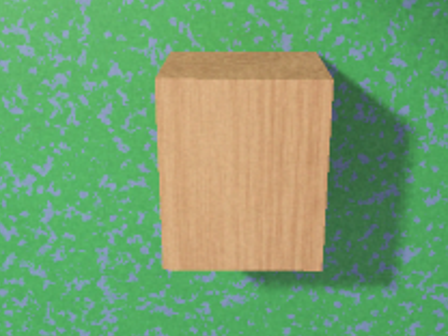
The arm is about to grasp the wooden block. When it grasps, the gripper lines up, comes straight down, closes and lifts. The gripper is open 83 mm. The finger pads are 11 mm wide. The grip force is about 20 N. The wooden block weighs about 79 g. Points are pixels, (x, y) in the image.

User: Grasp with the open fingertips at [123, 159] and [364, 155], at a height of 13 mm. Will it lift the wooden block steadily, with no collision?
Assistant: Yes.
